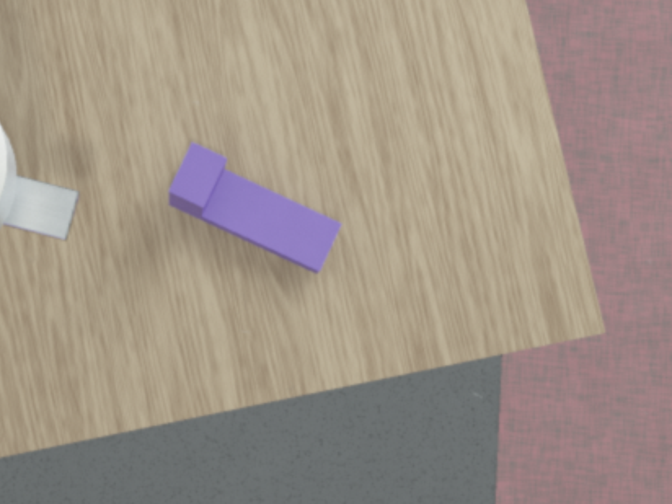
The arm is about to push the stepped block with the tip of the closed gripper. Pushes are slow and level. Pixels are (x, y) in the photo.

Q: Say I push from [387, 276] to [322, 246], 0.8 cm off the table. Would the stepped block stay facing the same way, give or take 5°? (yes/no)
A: yes
